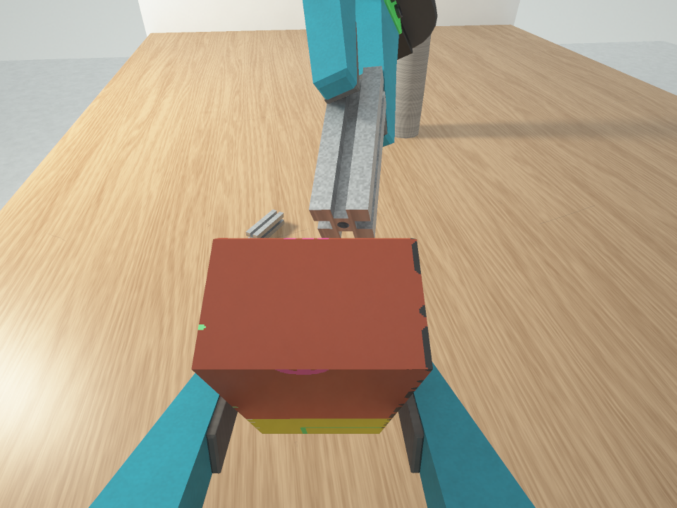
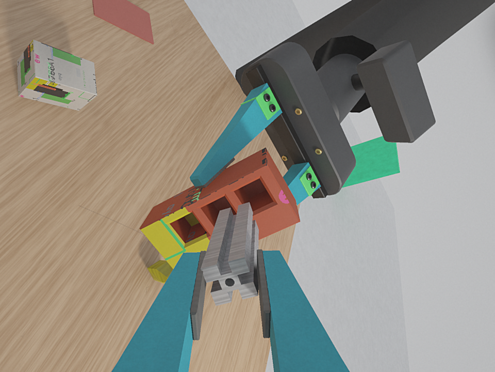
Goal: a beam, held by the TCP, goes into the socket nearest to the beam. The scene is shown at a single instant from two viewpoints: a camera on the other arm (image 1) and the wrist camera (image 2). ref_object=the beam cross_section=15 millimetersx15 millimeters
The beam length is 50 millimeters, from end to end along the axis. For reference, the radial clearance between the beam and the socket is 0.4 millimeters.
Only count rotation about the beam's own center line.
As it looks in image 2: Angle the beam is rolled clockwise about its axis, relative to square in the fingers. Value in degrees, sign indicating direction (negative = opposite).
-17
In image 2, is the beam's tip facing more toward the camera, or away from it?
Away
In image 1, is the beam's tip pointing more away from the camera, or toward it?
Toward
